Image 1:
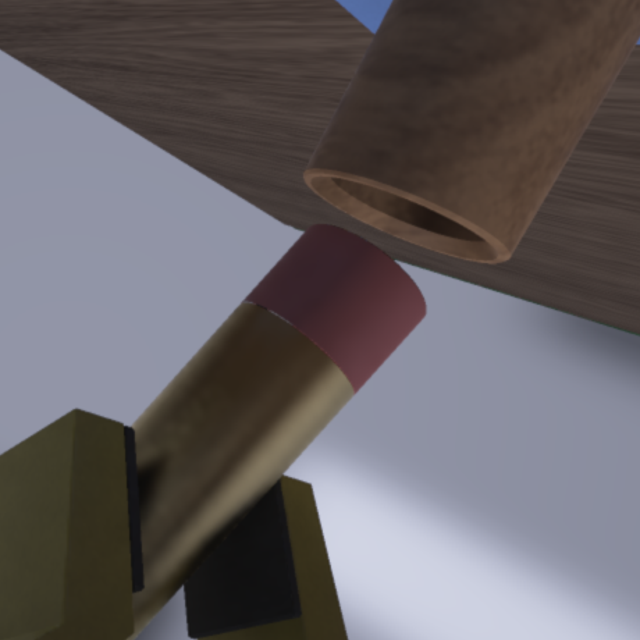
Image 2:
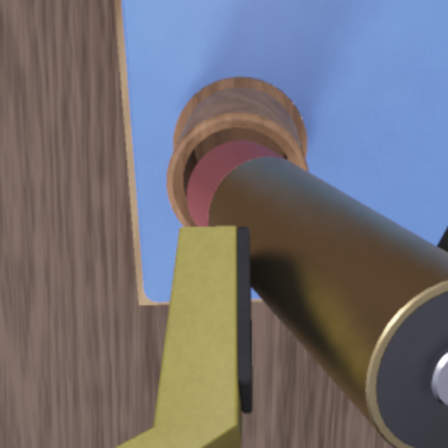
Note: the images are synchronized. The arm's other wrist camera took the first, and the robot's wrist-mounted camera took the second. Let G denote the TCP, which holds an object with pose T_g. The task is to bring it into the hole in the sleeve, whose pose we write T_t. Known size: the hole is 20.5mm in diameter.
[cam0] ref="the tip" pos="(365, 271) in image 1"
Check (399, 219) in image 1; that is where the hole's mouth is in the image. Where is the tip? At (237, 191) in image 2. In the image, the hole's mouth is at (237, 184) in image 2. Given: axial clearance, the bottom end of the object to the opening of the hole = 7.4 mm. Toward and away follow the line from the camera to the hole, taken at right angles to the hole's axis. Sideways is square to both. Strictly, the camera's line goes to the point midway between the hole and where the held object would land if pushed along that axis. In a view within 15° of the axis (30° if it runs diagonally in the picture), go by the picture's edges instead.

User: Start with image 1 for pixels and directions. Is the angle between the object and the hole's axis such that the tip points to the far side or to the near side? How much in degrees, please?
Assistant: 14° to the far side
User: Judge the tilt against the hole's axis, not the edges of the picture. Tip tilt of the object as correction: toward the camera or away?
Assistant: As correction, the tip should be tilted 14° toward the camera.
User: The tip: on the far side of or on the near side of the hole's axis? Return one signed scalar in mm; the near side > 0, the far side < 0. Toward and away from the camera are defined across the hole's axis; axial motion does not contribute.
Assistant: -0.5
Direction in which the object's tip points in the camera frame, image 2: [-0.33, -0.23, 0.92]
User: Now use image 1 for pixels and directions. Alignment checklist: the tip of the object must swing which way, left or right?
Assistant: left
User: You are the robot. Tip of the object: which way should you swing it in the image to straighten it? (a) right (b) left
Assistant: b
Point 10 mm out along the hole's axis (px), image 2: (237, 199)
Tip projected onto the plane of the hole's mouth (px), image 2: (238, 180)
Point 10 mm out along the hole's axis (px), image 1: (359, 291)
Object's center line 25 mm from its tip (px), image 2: (292, 236)
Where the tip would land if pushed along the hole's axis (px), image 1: (395, 217)
